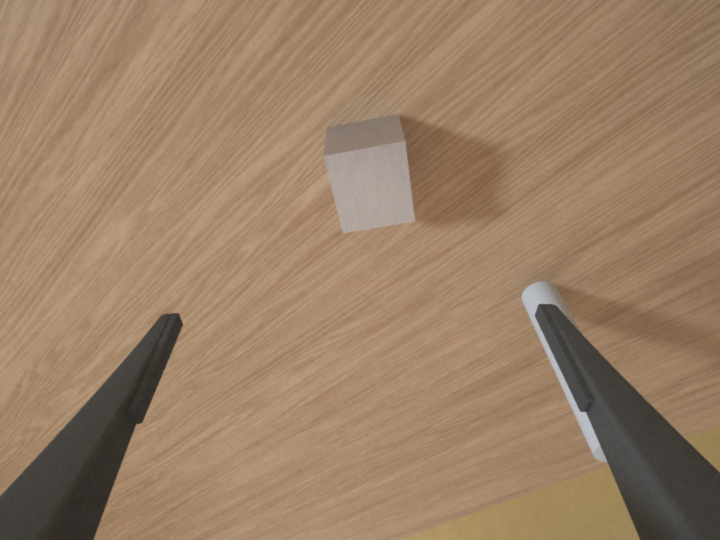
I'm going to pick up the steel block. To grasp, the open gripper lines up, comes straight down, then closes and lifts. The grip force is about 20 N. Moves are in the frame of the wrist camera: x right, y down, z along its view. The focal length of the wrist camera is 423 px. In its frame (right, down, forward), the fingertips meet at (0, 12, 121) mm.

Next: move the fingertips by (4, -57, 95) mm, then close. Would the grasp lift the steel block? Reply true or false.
true

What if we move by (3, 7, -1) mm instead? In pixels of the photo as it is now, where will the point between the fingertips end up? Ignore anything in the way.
(369, 338)

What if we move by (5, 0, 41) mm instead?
(372, 302)

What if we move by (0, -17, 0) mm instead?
(359, 253)

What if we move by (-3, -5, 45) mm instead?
(351, 289)

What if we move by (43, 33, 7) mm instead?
(502, 420)

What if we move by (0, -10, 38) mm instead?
(359, 276)

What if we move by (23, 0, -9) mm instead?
(445, 317)
